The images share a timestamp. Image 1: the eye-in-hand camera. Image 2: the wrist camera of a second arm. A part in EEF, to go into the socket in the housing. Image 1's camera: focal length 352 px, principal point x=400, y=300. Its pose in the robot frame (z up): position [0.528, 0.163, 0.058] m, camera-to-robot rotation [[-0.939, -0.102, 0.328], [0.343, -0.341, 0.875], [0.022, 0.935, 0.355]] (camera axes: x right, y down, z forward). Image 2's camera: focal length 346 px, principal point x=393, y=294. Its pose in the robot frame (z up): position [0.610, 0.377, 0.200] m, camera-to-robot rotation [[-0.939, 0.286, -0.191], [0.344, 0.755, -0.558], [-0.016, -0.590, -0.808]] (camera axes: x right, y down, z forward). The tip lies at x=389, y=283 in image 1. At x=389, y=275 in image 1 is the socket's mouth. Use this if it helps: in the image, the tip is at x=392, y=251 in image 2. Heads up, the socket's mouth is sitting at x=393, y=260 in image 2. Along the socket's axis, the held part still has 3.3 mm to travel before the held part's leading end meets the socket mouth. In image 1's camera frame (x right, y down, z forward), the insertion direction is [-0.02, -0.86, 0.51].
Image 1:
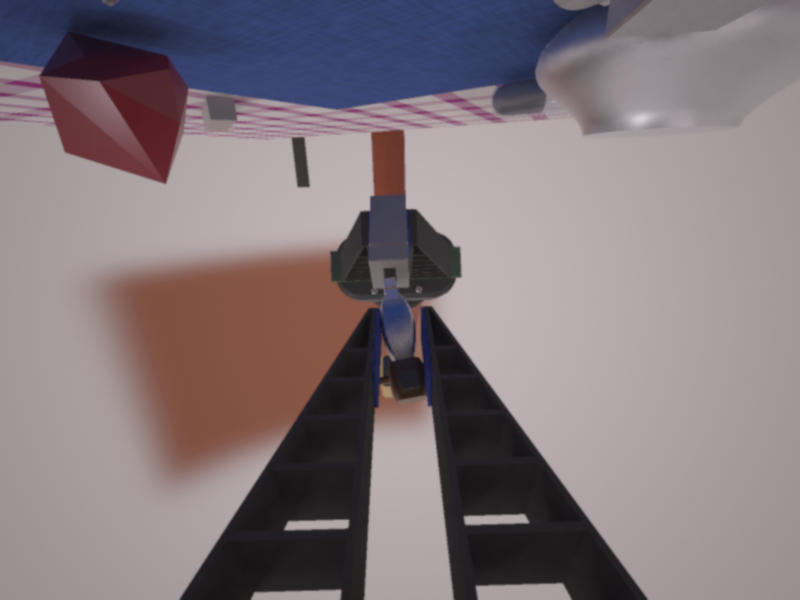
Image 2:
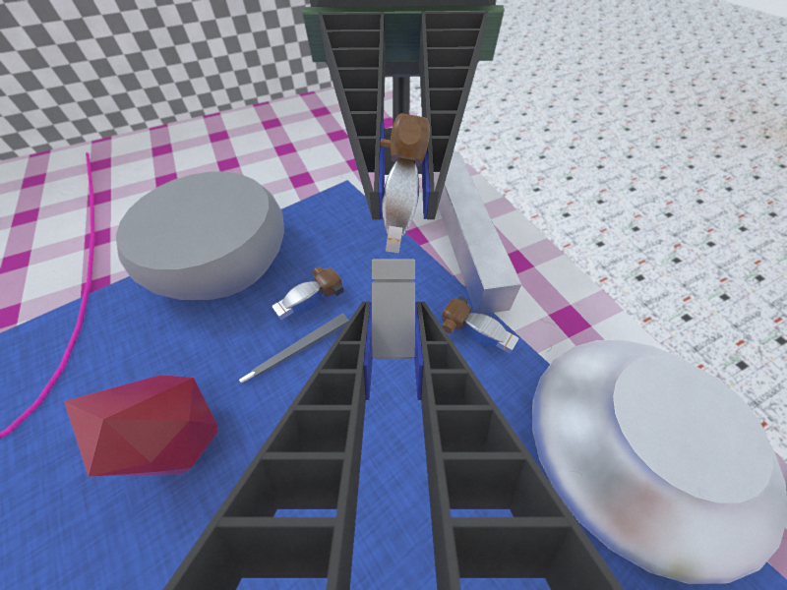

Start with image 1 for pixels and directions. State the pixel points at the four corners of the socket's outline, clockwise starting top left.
x=382, y=268, x=395, y=267, x=396, y=281, x=384, y=282
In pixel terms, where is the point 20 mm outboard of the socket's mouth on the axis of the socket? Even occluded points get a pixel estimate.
x=390, y=318
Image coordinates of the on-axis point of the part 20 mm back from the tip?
x=397, y=328
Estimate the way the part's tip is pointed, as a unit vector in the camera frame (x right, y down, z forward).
[-0.18, -0.90, 0.40]
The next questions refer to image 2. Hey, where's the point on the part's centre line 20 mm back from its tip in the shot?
x=400, y=198
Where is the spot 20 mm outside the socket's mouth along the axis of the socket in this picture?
x=393, y=208
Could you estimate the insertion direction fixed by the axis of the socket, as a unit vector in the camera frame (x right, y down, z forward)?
[0.00, 1.00, 0.04]
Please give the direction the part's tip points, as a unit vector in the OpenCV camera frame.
[-0.16, 0.97, 0.16]
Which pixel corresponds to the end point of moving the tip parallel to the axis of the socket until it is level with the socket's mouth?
x=392, y=260
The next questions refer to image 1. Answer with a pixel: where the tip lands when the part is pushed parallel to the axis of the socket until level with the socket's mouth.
x=389, y=276
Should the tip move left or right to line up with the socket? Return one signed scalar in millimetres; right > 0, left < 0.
0.4
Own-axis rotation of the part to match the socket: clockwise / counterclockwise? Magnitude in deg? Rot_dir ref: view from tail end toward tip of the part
1 degree counterclockwise
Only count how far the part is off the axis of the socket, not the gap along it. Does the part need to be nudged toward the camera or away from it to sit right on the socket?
Toward it
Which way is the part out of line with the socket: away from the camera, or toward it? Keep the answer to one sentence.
It is out of line away from the camera.
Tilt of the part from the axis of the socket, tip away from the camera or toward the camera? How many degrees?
6 degrees toward
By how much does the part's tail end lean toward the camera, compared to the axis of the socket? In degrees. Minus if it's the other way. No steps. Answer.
-6
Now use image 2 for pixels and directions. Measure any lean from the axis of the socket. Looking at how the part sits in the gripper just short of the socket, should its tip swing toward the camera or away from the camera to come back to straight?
Its tip should swing 7° toward the camera.
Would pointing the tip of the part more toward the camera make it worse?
No
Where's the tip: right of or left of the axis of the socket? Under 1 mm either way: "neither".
neither
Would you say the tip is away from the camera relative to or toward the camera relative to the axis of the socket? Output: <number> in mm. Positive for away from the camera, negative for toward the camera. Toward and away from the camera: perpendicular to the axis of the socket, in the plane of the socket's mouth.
-1.1
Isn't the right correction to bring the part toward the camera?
No
